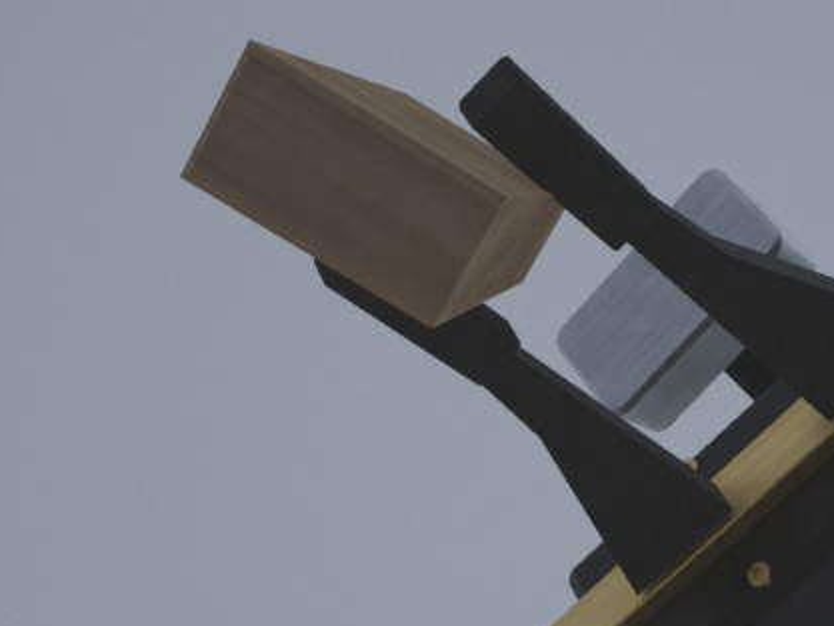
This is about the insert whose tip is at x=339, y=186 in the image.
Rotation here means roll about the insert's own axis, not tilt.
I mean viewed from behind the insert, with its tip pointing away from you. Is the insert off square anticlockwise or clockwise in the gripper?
Clockwise

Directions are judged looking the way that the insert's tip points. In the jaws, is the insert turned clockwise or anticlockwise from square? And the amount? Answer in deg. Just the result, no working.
Clockwise, 15°

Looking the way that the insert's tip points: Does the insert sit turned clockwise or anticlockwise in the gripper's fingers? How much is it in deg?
Clockwise, 15°

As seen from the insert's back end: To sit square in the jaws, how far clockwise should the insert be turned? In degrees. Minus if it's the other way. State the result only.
-15
